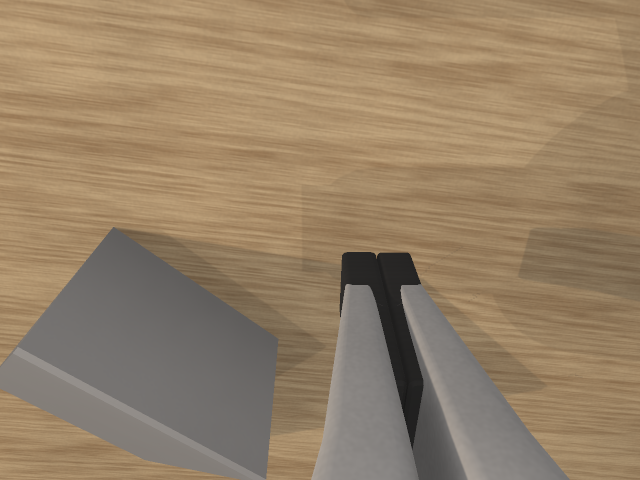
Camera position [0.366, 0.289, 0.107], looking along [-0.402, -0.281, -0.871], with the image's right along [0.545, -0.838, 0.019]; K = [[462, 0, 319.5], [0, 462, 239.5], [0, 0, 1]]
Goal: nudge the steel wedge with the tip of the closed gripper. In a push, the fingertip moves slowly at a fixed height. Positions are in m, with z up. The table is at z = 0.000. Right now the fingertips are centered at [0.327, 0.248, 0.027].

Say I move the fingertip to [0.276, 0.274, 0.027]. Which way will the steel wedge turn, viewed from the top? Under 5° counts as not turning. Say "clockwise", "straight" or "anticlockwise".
straight

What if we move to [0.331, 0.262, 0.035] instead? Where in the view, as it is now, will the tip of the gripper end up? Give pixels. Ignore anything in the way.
[330, 257]

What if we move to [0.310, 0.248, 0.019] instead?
[328, 312]
